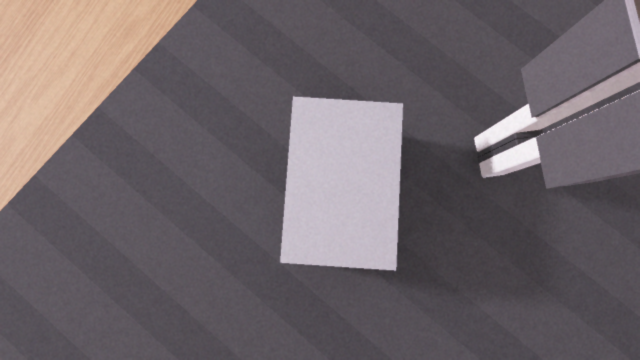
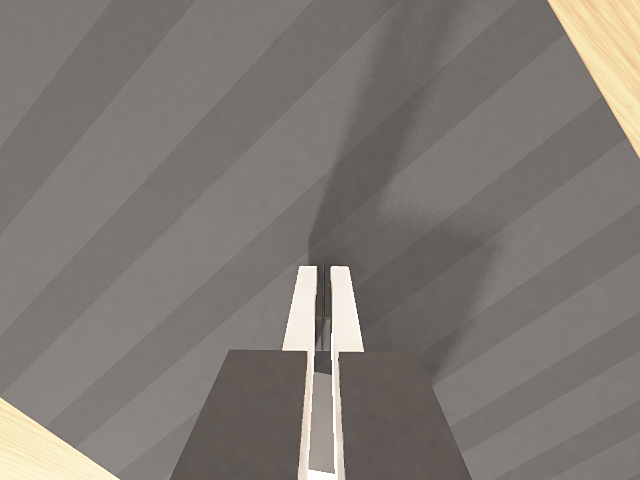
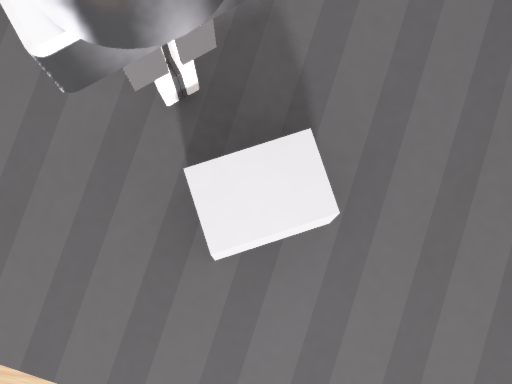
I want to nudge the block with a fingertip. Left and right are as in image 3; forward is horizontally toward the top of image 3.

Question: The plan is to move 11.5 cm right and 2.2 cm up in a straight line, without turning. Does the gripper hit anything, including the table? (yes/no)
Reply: no
